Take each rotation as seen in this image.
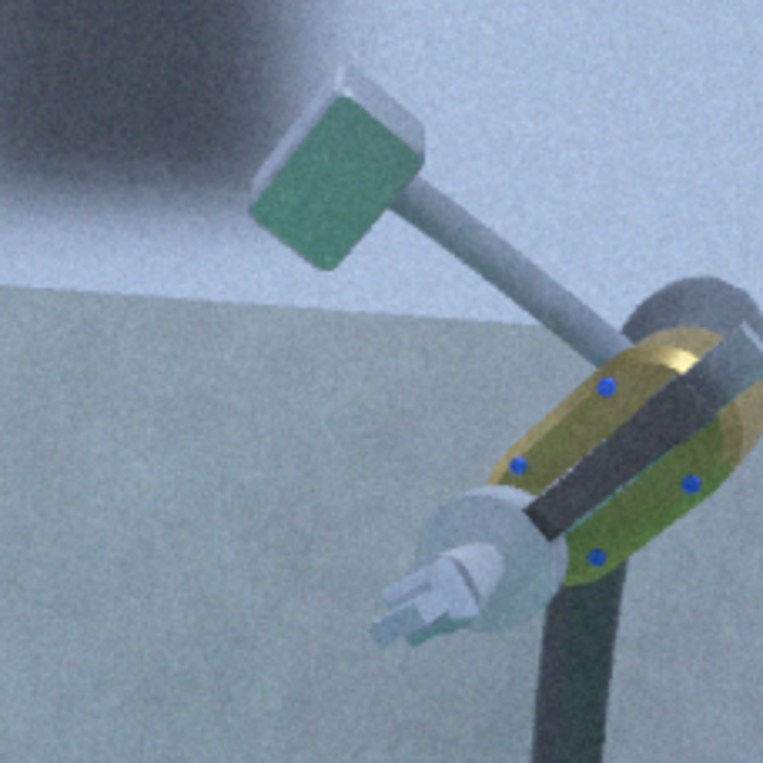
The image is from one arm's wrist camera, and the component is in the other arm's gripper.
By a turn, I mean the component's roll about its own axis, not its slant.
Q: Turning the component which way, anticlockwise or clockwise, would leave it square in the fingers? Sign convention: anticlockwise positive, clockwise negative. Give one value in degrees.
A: 11
